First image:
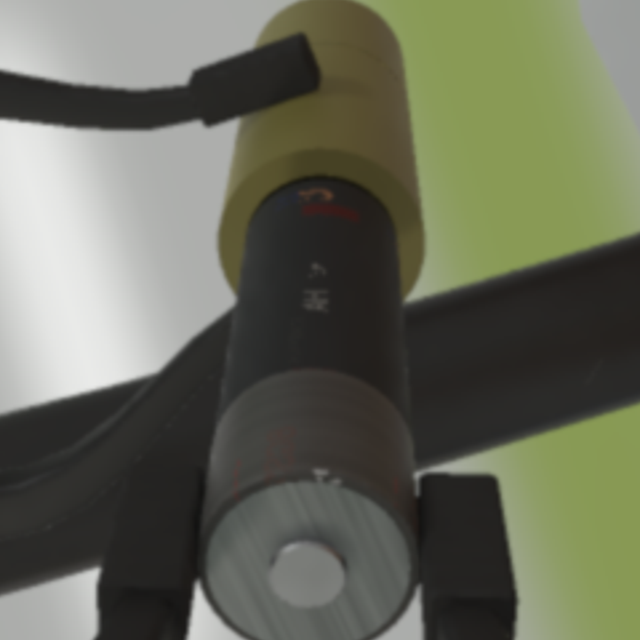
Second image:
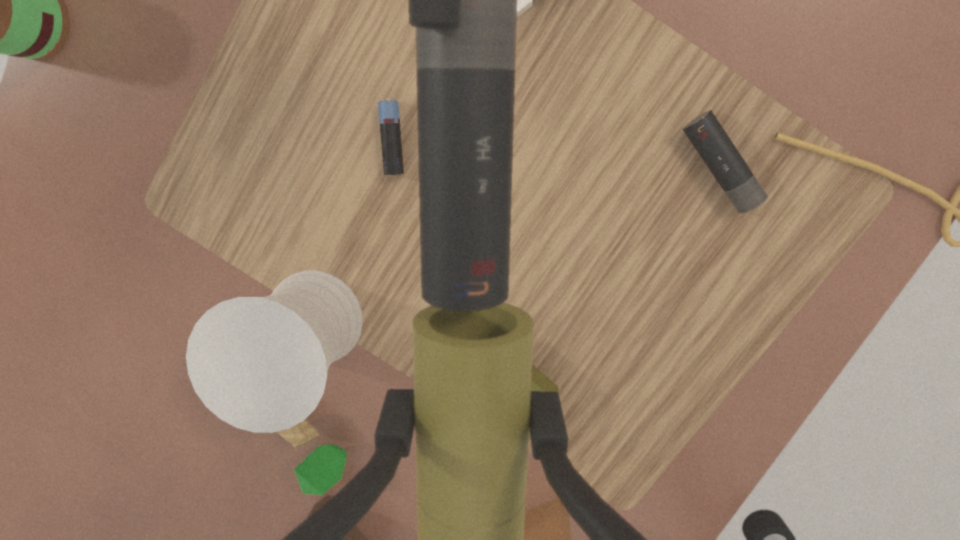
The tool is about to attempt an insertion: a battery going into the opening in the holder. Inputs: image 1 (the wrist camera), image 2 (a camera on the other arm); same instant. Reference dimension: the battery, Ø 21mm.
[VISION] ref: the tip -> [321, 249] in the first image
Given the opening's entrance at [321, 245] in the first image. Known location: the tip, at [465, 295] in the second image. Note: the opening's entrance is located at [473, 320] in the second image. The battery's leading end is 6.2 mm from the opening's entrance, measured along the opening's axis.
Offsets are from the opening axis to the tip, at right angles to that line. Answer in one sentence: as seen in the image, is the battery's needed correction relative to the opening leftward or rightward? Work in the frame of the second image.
Its needed correction is rightward.

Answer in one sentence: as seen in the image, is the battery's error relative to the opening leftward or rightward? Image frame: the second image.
Its error is leftward.

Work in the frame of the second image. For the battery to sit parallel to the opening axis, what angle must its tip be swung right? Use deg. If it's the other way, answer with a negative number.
-0.1

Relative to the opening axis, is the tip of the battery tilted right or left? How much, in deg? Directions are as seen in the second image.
0.1° right

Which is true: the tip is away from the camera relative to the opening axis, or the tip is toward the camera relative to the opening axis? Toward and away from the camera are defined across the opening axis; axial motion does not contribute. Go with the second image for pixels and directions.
Away
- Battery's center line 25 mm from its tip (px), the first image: [317, 337]
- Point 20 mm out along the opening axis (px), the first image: [319, 311]
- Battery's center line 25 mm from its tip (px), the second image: [465, 192]
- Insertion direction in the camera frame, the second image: [-0.01, 0.95, 0.31]
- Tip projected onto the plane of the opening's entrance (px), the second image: [464, 319]
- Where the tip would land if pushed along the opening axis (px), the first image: [322, 231]

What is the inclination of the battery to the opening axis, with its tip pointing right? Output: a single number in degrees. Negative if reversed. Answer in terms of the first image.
0.2
